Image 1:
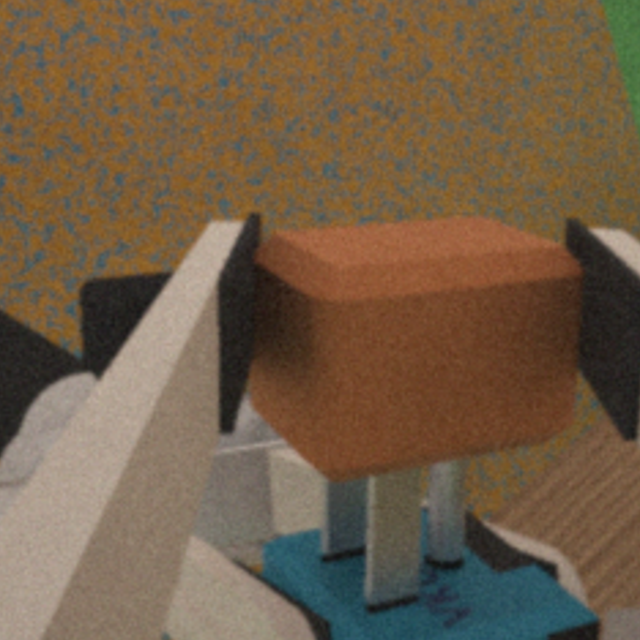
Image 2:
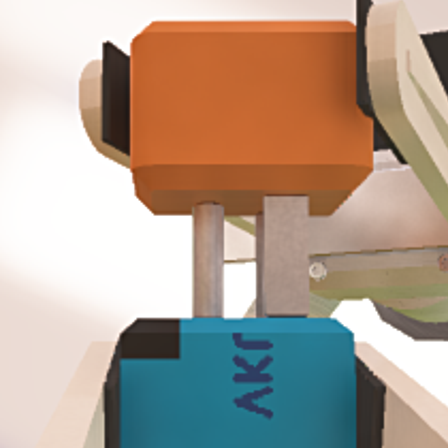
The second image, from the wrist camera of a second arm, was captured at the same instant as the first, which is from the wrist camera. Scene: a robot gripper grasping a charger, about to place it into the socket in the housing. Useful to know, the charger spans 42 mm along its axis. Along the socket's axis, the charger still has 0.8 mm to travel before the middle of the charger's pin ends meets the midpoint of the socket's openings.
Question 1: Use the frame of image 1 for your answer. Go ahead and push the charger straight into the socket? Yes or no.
Yes. It's lined up and straight, so push it straight in.
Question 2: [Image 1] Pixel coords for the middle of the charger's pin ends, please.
(404, 564)
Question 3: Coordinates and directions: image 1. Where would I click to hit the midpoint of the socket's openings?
(404, 569)
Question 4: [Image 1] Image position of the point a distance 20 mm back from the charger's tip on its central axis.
(410, 417)
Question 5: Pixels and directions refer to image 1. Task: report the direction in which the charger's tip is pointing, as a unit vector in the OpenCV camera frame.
[-0.02, 0.97, 0.25]
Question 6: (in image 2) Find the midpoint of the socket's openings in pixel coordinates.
(246, 326)
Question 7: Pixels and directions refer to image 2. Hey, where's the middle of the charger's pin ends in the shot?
(246, 321)
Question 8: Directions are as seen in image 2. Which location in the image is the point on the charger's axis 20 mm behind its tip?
(246, 190)
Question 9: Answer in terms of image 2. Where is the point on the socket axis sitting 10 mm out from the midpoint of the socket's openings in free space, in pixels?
(246, 260)
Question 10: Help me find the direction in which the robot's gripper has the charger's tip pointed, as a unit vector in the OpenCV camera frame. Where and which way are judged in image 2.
[0.00, 1.00, -0.03]
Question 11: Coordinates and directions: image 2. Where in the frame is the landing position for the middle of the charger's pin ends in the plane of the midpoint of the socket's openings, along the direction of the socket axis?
(246, 326)
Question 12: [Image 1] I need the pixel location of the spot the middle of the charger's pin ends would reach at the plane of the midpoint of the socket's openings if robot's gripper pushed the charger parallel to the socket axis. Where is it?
(404, 570)
